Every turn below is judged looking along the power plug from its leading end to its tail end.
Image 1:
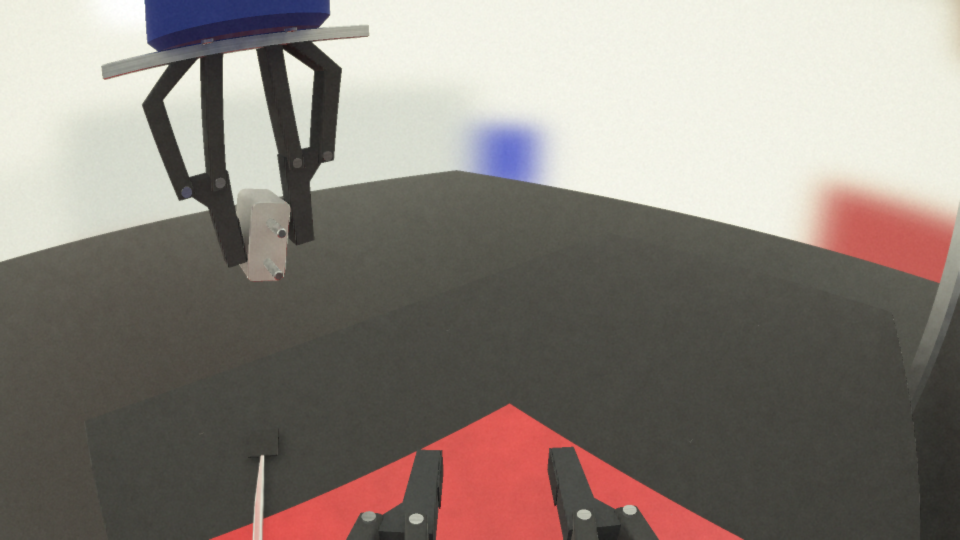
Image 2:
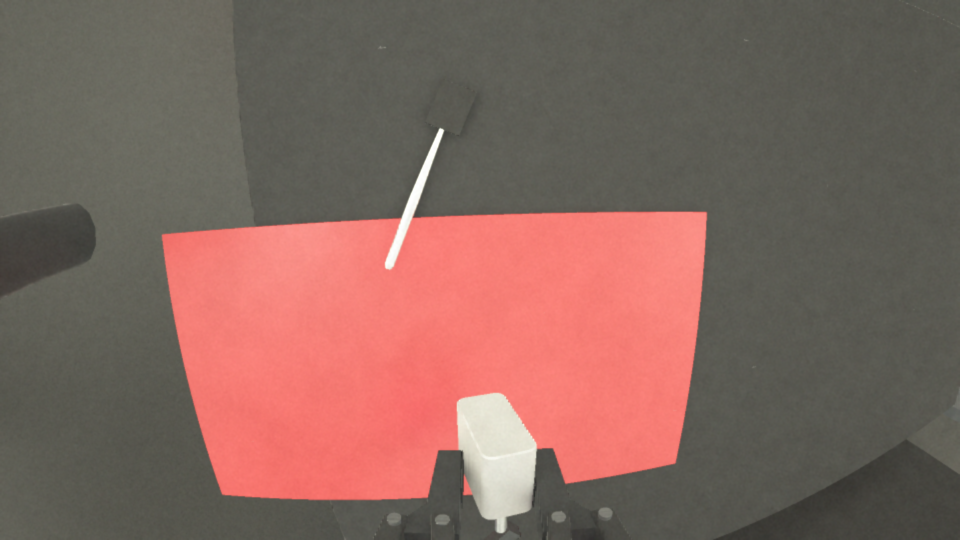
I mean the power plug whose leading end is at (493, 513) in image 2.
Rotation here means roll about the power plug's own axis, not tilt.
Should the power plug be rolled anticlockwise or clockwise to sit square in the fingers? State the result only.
Anticlockwise
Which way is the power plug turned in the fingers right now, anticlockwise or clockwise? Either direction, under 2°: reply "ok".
Clockwise
